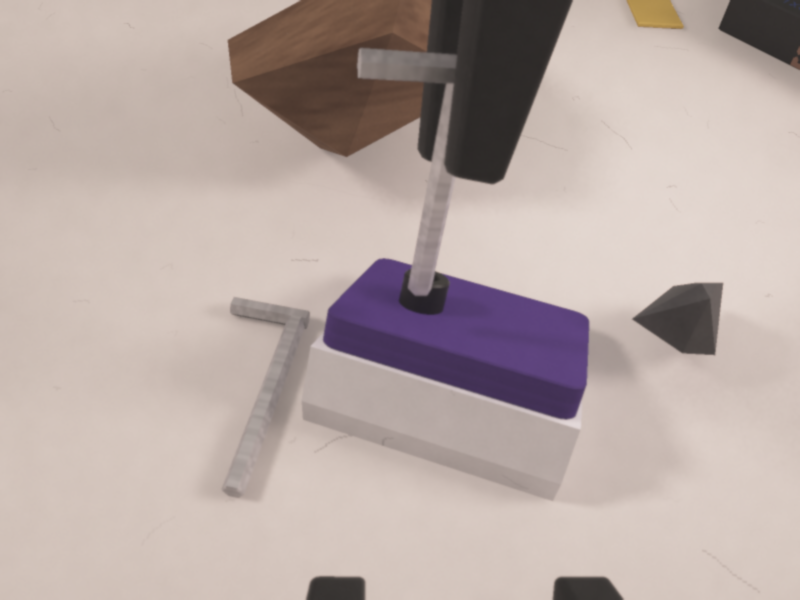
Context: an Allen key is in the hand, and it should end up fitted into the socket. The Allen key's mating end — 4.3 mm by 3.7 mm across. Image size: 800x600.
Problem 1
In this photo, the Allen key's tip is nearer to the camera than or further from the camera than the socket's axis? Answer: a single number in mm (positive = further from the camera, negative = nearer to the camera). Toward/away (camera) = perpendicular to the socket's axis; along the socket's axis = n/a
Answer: -12.0
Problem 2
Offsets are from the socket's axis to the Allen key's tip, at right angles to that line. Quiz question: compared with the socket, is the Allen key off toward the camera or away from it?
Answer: Toward it
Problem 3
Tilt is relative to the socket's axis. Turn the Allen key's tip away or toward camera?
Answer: toward
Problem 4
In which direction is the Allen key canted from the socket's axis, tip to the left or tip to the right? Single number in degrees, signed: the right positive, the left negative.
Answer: 1
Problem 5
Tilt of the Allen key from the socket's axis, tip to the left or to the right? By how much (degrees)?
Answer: 1 degree right
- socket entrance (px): [427, 276]
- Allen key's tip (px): [419, 289]
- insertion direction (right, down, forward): [-0.19, 0.90, 0.39]
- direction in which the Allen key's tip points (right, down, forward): [-0.13, 0.72, 0.68]
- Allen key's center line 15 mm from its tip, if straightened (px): [437, 210]
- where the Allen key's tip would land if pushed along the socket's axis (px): [417, 297]
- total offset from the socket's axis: 12.0 mm
